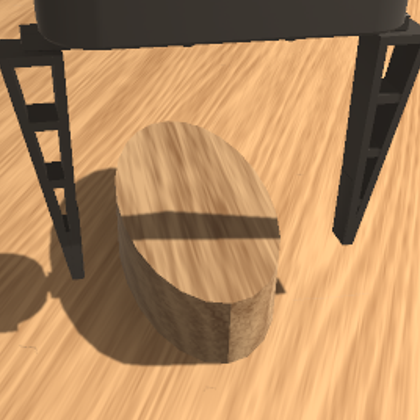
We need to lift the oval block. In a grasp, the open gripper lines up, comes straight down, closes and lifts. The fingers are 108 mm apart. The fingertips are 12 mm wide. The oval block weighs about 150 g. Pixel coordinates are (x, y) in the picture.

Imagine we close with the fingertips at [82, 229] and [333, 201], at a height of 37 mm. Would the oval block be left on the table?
Yes.
